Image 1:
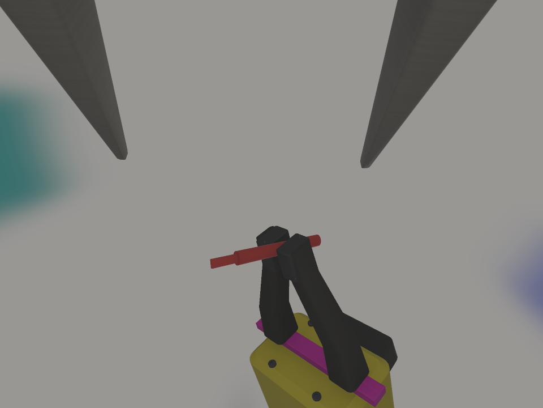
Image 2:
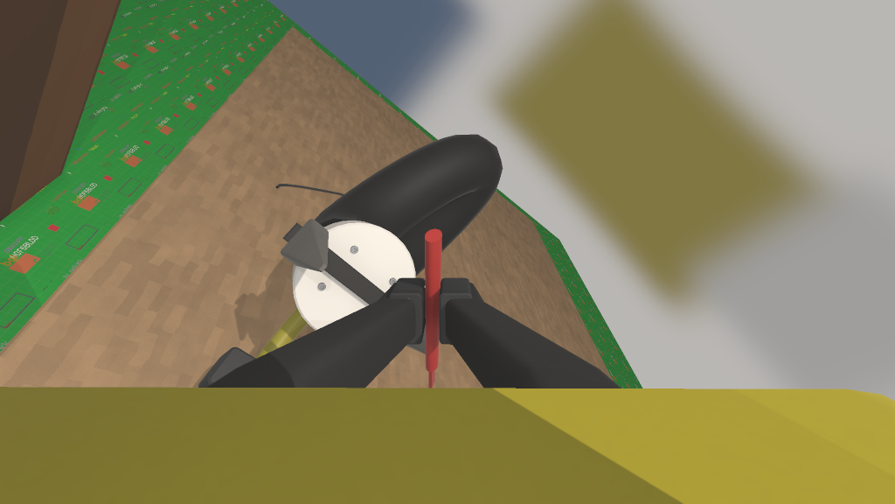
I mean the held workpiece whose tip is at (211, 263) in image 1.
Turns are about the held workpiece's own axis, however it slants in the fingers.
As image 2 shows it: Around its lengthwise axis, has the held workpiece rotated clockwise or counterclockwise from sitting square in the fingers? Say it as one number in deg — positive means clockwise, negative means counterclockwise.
16
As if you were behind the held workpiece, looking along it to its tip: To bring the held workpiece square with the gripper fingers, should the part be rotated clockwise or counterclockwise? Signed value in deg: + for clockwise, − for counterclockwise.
-16
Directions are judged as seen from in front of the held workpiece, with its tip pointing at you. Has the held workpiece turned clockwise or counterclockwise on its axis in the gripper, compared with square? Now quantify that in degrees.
16 degrees counterclockwise
